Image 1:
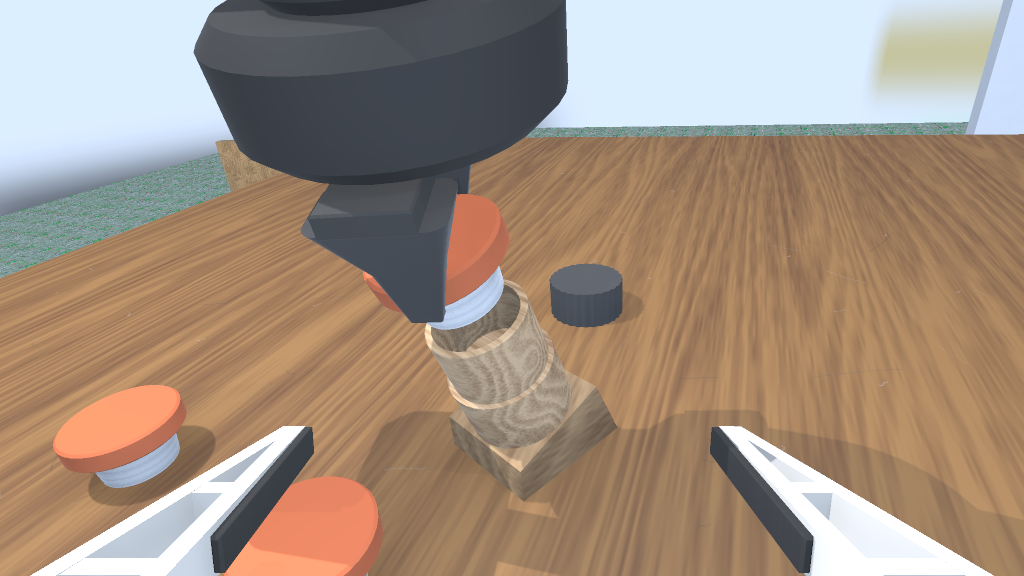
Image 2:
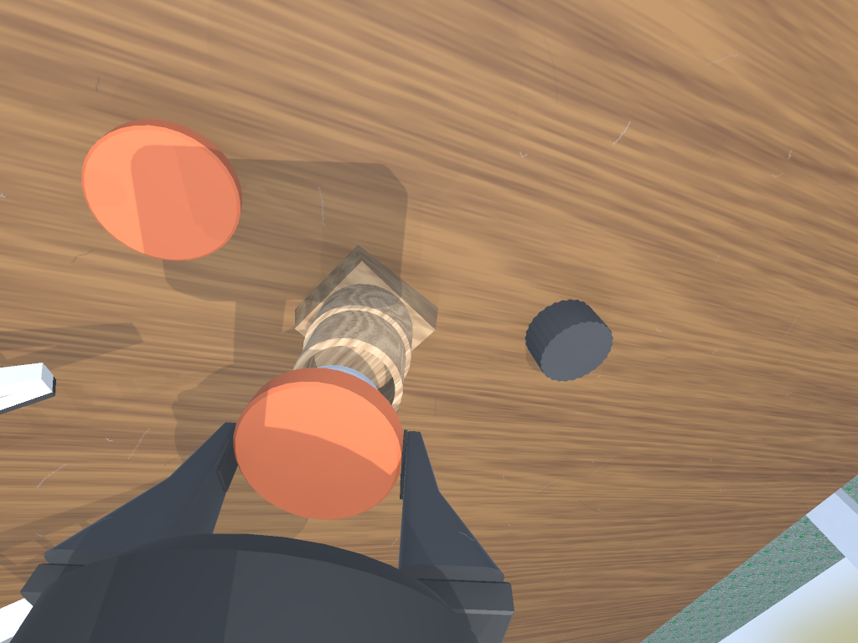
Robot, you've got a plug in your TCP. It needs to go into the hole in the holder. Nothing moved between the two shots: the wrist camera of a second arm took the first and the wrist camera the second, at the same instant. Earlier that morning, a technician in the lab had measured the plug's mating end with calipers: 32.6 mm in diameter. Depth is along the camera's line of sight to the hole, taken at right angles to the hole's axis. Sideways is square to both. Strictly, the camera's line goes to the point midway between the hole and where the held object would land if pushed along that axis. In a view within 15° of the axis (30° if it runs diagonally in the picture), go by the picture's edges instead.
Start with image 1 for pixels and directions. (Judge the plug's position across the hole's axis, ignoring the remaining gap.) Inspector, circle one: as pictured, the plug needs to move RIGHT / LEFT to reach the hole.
Right
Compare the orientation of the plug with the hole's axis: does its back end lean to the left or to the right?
Left
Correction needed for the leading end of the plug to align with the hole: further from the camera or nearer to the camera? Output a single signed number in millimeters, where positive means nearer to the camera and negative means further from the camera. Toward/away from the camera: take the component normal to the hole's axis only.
-1
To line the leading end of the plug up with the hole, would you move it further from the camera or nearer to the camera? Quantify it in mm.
Further, 1 mm
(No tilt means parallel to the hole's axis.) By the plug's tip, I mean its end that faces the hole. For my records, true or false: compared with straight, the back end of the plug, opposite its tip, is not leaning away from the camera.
True
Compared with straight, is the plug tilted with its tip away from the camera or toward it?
It's tilted with its tip away from the camera.
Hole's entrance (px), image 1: (475, 315)
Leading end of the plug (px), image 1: (462, 295)
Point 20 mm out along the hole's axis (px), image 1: (452, 272)
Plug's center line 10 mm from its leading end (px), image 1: (449, 273)
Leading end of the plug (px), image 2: (337, 406)
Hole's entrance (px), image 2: (346, 389)
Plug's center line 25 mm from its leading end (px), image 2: (316, 457)
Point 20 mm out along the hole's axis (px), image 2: (335, 424)
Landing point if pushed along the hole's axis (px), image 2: (342, 388)
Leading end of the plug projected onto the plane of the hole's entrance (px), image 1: (474, 318)
